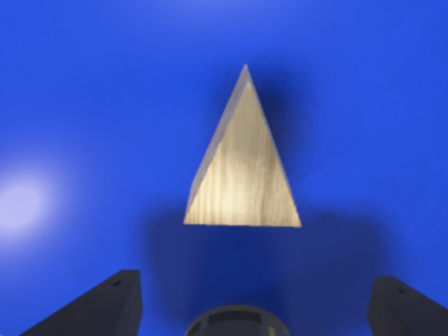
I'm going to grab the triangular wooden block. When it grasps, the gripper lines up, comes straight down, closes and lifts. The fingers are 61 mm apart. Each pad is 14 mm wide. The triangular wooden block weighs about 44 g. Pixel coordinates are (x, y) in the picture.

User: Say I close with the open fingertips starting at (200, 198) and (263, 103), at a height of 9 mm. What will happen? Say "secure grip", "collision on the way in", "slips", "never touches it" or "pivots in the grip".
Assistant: collision on the way in
